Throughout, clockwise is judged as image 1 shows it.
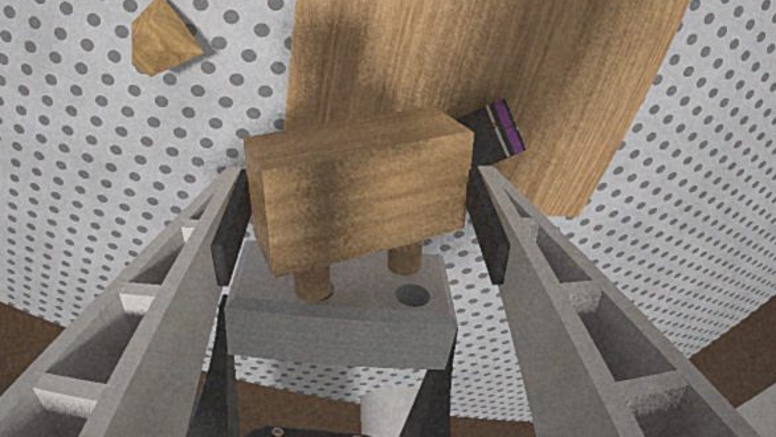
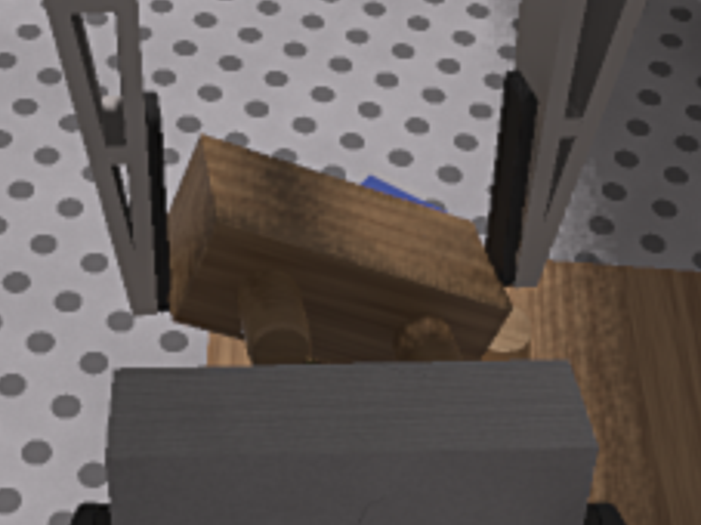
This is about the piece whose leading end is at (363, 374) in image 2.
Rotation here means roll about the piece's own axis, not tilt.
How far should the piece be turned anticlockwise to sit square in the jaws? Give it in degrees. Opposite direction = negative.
-23
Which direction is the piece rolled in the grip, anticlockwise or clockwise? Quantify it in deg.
Anticlockwise, 23°
